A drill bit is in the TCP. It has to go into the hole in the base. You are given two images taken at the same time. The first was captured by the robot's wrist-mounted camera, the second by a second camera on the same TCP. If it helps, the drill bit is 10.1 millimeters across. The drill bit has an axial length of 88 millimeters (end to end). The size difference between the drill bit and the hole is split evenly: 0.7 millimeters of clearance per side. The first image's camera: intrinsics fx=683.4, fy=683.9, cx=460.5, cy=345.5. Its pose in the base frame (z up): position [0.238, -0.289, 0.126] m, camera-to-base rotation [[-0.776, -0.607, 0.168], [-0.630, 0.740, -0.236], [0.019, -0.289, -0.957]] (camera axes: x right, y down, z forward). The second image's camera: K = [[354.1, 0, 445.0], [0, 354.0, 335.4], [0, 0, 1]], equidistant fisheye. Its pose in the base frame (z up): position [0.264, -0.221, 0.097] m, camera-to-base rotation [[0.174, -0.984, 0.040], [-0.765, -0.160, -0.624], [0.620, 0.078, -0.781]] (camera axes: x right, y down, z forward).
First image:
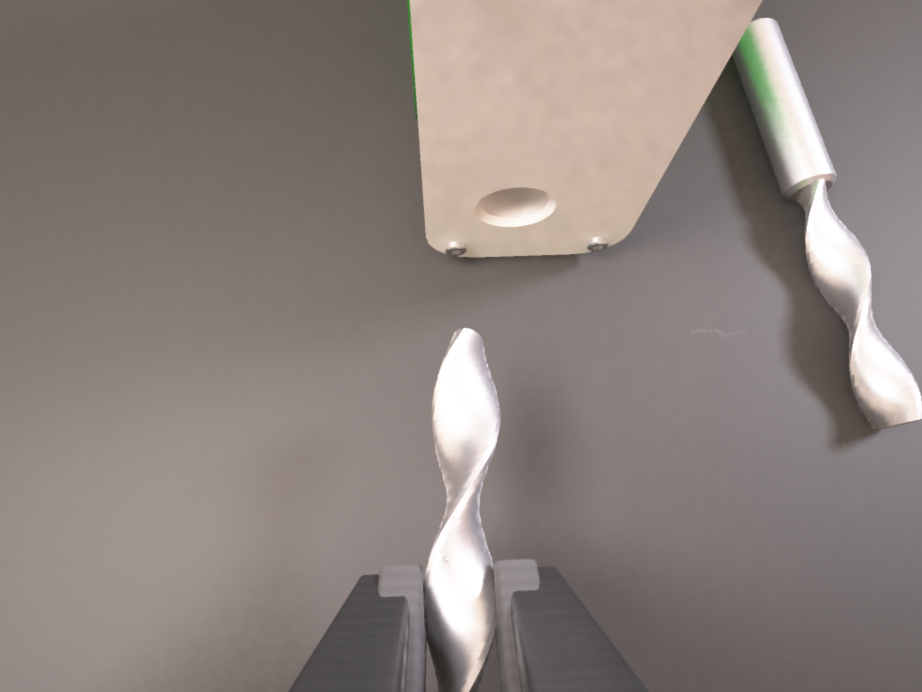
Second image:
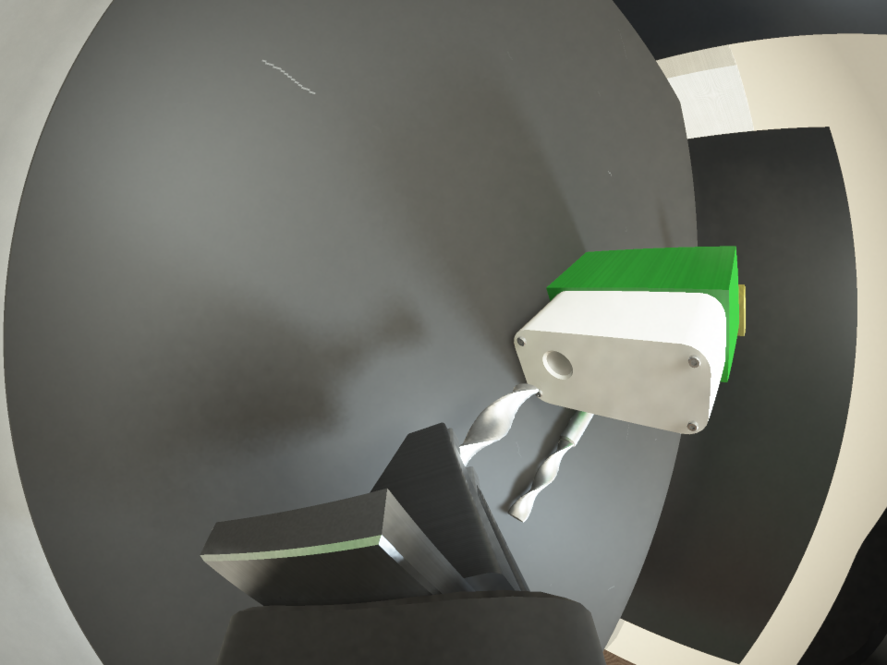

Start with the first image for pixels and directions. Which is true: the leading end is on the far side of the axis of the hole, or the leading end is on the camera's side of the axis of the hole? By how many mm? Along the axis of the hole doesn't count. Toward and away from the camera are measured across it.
6.3 mm to the camera's side
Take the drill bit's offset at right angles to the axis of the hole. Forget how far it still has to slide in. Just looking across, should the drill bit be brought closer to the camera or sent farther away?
farther away
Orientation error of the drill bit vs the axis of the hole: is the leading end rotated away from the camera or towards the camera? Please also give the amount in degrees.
5.3 degrees away
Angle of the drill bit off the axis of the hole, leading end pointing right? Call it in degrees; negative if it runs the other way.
4.0
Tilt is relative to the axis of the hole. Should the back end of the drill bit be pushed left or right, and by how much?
Right, 4.0°
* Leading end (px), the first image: (468, 341)
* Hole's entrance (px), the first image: (515, 208)
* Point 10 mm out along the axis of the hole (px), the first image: (519, 262)
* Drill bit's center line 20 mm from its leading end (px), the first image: (464, 472)
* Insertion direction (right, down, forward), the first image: [-0.04, -0.96, 0.29]
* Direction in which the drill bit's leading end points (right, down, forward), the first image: [0.03, -0.93, 0.37]
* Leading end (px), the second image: (525, 389)
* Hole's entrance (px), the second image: (557, 365)
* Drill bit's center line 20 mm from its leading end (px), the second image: (489, 427)
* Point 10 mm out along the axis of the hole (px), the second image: (544, 380)
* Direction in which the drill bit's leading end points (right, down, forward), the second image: [0.66, -0.47, 0.59]
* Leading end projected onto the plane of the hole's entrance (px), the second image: (564, 346)
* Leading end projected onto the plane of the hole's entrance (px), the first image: (461, 193)
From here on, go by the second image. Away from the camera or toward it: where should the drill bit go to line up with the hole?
Away from it
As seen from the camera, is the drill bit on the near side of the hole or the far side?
near
